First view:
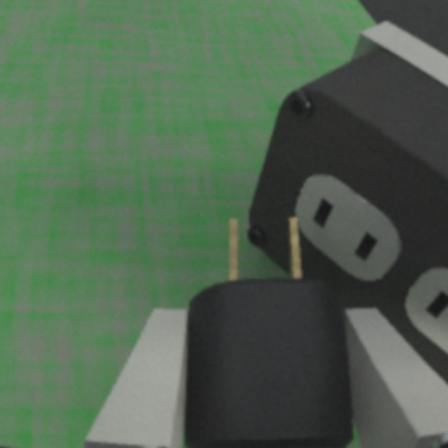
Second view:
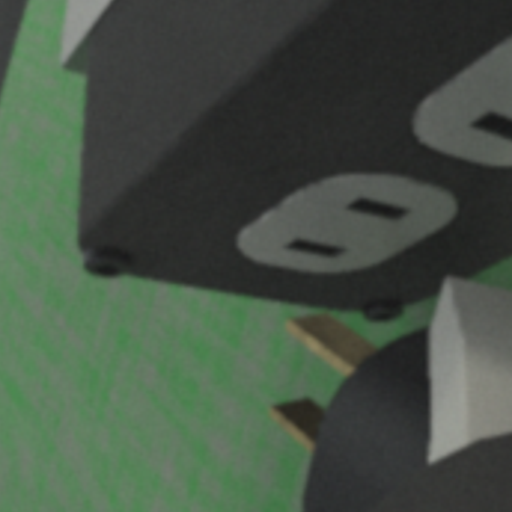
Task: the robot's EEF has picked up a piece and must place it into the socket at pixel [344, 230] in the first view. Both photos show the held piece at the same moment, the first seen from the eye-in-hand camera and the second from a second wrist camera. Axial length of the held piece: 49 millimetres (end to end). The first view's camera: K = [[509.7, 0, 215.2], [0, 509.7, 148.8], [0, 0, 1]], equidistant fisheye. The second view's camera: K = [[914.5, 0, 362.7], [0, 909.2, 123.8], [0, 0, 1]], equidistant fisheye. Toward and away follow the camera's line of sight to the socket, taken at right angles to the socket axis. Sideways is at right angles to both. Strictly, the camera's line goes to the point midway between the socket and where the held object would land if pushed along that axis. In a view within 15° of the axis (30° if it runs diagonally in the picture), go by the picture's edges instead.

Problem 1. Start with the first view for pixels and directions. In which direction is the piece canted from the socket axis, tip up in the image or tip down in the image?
Up
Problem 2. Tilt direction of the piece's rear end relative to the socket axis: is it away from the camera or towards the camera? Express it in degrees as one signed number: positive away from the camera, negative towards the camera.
-5
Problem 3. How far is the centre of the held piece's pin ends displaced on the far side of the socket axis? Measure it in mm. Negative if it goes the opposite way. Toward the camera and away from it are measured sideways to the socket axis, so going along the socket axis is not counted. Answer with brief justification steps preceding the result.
The first view: tip at [263, 224], socket at [344, 230]
The second view: tip at [295, 363], socket at [346, 229]
Let g be the gap along the axis, d the offset away from the first view's camera, and s the offset downward in the first view
s ≈ -12.5 mm
In the first view it looks 12.2 mm out along the axis: 0.74 g + 0.68 d + 0.05 s = 12.2
In the second view it looks -8.1 mm across the axis (right is positive): 0.54 d + 0.84 s = -8.1
Solving: g = 13.2 mm, d = 4.4 mm
Answer: 4.4
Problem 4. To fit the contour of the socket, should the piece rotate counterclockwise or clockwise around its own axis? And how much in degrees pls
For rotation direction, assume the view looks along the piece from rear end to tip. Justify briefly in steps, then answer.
Across its tip, its midline runs from [230, 224] to [295, 223]
Matched to the socket, that would run from [230, 222] to [294, 225]
So it's rolled about 7° counterclockwise
Answer: Clockwise, 7 degrees
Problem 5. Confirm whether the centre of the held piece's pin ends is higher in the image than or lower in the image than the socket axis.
Higher
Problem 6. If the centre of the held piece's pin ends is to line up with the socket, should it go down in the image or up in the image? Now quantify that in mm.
Down, 12.5 mm
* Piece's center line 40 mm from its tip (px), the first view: [268, 409]
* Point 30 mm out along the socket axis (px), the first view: [256, 307]
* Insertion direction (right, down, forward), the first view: [0.71, -0.39, 0.59]
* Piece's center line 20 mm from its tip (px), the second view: [401, 445]
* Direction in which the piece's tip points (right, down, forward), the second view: [-0.64, -0.30, 0.71]
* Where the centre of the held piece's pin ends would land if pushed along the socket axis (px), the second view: [288, 267]
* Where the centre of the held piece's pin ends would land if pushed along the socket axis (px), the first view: [299, 197]
